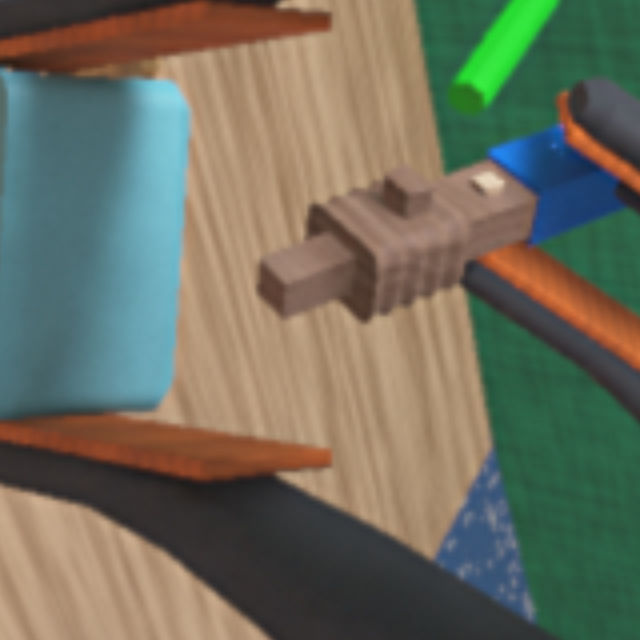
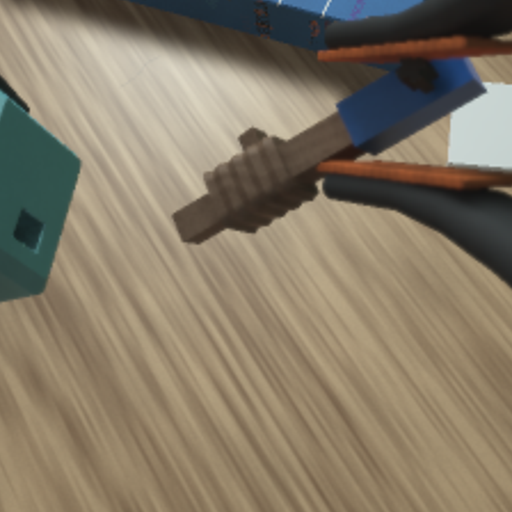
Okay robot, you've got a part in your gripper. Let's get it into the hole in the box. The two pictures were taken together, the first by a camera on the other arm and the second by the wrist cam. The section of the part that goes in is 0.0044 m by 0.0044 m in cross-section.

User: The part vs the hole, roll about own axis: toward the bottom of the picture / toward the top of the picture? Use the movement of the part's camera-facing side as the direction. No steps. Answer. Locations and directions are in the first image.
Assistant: down

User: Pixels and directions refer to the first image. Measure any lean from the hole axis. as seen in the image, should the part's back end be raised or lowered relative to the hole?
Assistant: it should be lowered.

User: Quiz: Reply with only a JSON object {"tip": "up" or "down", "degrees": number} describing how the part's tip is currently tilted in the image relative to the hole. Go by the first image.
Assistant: {"tip": "down", "degrees": 18}

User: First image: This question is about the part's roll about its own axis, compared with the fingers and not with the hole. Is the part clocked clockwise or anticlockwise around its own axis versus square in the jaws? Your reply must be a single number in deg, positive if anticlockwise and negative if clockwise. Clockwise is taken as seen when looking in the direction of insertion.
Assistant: -13

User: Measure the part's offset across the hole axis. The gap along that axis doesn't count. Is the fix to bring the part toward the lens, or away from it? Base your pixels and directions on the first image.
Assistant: Toward the lens, 7 mm.

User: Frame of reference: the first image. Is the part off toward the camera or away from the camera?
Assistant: away from the camera

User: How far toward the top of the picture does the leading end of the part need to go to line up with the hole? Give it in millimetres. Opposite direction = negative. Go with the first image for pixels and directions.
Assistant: -1

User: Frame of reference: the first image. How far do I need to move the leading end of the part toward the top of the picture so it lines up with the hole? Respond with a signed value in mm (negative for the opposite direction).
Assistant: -1

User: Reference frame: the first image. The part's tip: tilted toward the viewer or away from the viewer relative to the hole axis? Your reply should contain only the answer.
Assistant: away

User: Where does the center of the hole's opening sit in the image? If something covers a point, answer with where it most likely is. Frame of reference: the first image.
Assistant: (102, 298)

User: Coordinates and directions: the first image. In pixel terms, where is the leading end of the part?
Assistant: (270, 289)

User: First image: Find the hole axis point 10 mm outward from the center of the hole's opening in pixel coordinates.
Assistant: (203, 297)

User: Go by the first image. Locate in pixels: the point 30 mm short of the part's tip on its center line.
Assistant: (520, 193)

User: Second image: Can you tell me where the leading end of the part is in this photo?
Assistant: (184, 230)

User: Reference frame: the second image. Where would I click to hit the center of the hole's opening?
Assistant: (29, 229)

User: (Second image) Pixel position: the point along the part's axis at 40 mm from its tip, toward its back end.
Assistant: (428, 88)

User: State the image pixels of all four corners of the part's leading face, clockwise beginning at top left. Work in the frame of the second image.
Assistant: (171, 214), (186, 217), (197, 245), (182, 242)

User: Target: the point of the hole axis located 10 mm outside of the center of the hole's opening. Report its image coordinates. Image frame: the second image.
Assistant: (83, 217)

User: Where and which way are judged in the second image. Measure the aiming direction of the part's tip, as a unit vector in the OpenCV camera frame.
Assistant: [-0.84, 0.49, 0.22]

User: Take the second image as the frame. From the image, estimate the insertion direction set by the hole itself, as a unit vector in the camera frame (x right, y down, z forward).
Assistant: [-0.89, 0.23, 0.40]

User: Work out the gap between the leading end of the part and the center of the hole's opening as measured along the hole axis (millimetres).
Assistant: 22 mm

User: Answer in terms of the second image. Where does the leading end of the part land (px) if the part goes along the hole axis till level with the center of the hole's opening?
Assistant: (62, 257)

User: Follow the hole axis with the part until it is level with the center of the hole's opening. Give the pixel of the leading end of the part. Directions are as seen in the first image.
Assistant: (58, 291)
